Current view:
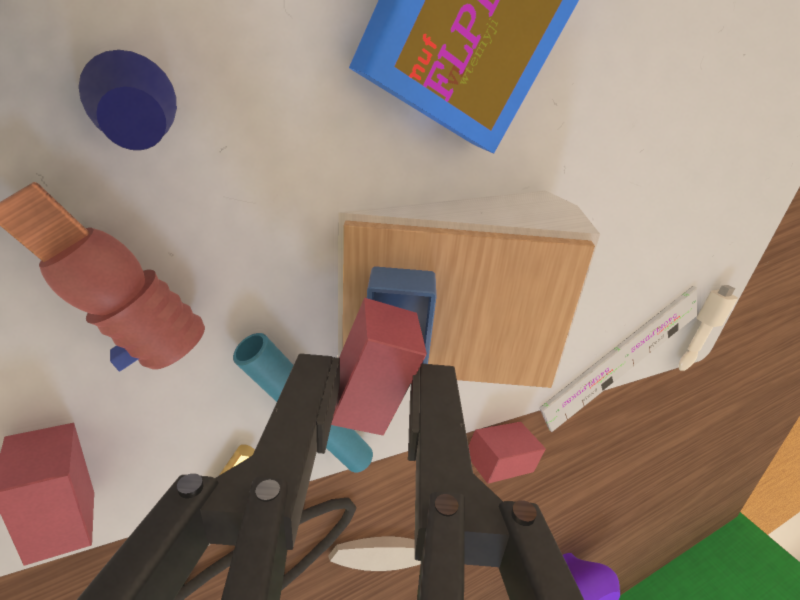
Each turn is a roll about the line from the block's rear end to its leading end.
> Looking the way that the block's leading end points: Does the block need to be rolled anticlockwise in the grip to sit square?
yes
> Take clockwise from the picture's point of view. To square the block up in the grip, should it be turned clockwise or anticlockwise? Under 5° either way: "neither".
anticlockwise
